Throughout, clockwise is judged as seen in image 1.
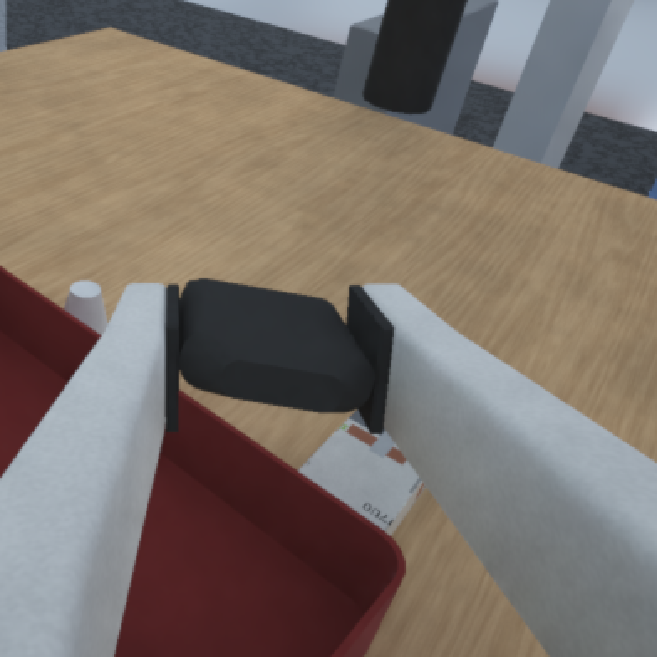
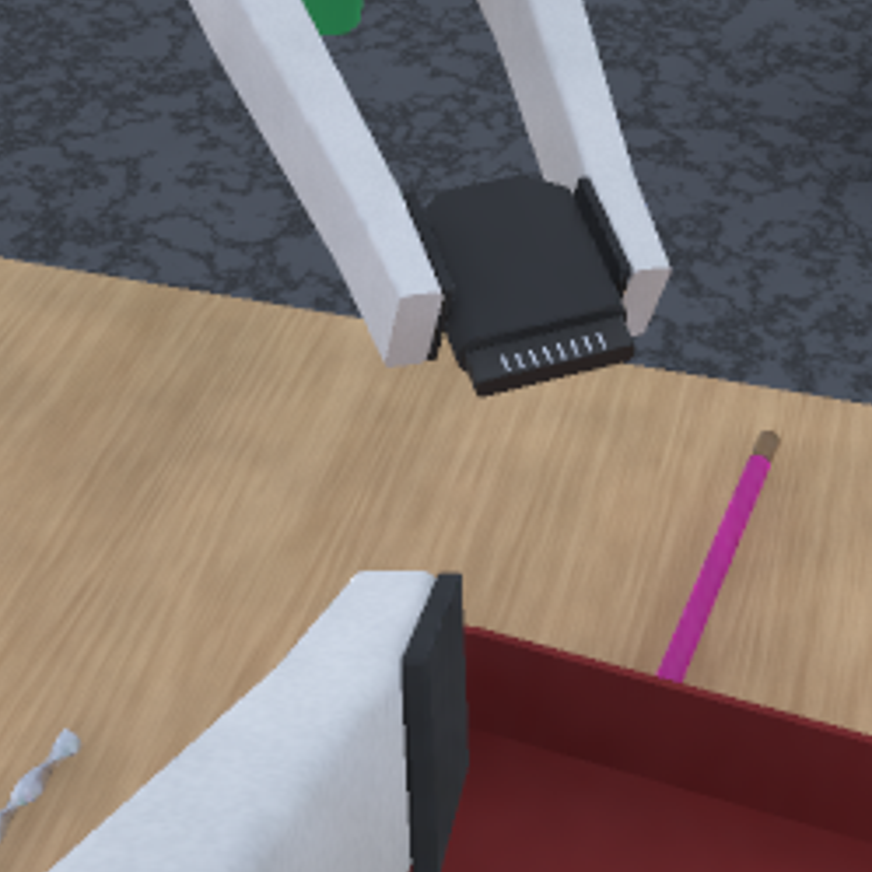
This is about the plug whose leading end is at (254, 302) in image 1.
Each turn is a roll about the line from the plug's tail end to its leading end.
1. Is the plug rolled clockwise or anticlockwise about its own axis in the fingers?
clockwise
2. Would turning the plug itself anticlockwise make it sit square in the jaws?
yes
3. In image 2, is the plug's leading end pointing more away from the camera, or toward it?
toward
